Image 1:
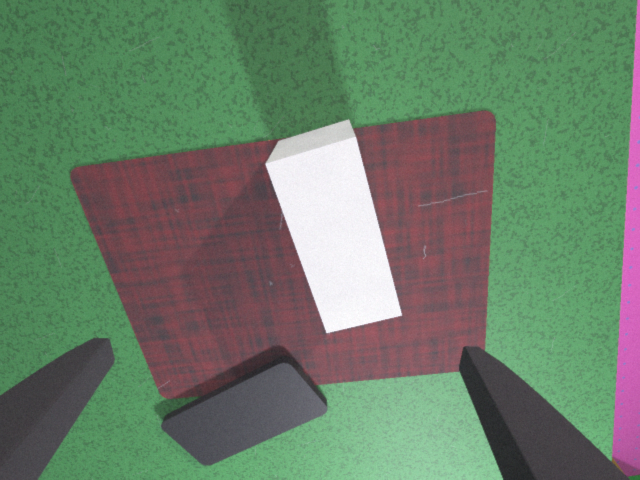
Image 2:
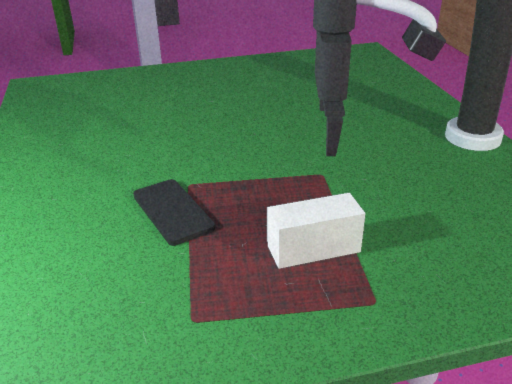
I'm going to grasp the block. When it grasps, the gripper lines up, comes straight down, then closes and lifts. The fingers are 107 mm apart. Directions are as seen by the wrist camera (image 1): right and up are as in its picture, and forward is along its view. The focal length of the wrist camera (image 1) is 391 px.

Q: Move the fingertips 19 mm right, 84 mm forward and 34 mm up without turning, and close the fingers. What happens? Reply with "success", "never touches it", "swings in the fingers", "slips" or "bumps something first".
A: never touches it

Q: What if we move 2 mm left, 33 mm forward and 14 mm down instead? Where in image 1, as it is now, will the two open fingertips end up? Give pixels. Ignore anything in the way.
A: (152, 361) and (425, 367)

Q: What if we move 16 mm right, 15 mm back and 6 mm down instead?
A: (142, 386) and (538, 395)
